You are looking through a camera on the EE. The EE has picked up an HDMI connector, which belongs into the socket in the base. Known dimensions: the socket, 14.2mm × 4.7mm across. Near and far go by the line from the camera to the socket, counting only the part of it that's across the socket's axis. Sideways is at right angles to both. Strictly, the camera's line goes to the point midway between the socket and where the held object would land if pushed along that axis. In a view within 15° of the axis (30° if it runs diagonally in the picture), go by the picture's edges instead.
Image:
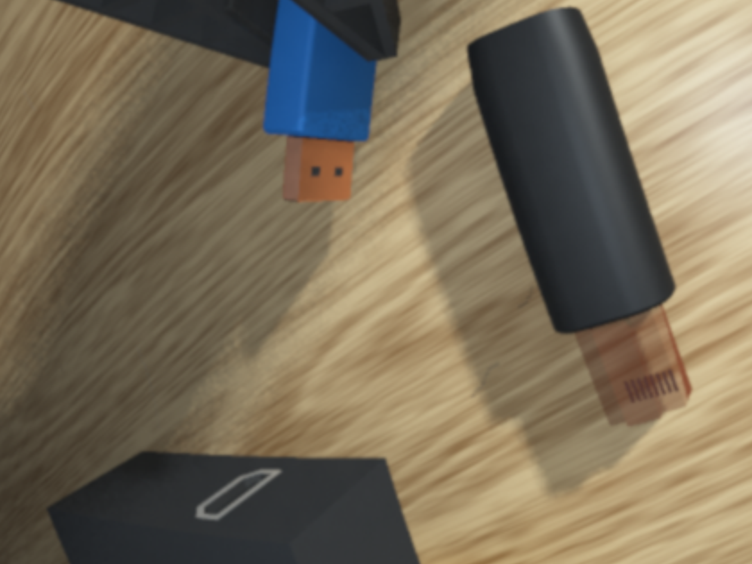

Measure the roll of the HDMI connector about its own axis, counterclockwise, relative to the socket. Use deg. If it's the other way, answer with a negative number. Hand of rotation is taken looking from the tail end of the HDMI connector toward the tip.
1
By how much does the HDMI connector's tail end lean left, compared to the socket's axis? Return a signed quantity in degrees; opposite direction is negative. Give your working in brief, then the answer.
Tip at (313, 199)
20 mm back along its center line: (325, 62)
If it were straight, that would be at (294, 64)
The difference has a component of 30.1 px right
At about 6.49 px/mm, that's 30.1 / 6.49 = 4.6 mm
Its tail end leans asin(4.6 / 20) = 13° that way, so its tip points left
=> -13
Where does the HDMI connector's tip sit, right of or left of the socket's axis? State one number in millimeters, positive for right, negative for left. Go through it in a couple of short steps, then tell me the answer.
Tip at (313, 199), socket at (234, 493)
Gap along the axis ≈ 38.8 mm
Pushed straight in, it lands at (371, 448)
Its miss has a component of 144.4 px right
Scale that way ≈ 6.21 px/mm
Offset = 144.4 / 6.21 = 23.3 mm
=> 23.3
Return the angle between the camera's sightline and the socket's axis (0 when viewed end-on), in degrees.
71
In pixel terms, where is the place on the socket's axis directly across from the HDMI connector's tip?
(164, 231)
